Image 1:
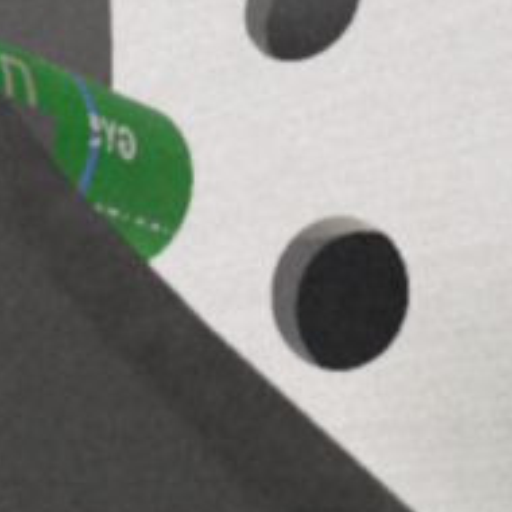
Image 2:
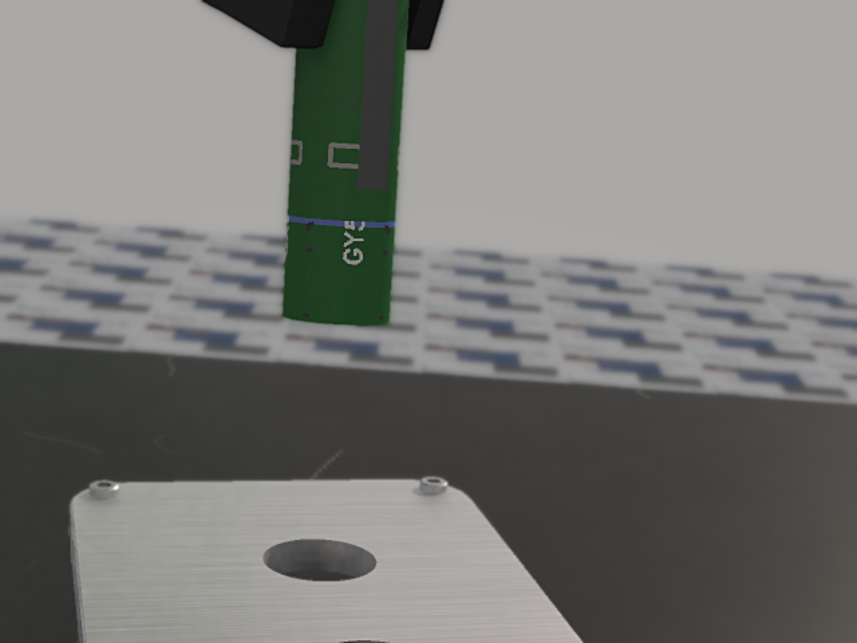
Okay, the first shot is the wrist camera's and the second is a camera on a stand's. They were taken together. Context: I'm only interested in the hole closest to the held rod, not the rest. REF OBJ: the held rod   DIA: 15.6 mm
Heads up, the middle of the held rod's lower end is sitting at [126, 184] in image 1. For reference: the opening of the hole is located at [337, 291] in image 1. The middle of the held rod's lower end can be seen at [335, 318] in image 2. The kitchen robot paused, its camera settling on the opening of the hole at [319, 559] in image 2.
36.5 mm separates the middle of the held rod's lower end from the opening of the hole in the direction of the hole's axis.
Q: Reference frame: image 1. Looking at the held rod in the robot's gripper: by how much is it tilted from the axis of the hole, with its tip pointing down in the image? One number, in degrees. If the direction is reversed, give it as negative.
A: -6
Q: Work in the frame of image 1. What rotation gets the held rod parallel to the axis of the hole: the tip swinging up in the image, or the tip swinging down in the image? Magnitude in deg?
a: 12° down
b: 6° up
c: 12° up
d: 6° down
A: d
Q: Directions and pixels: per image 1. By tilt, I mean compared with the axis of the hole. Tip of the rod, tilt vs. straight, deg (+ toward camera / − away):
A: -3°
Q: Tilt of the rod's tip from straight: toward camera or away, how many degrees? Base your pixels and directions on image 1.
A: Away, 3°
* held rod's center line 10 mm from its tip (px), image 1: [57, 158]
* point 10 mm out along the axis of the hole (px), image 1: [285, 262]
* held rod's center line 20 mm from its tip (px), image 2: [343, 179]
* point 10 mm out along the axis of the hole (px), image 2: [323, 495]
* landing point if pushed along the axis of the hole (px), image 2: [321, 557]
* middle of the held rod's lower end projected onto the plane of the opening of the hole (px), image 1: [334, 299]
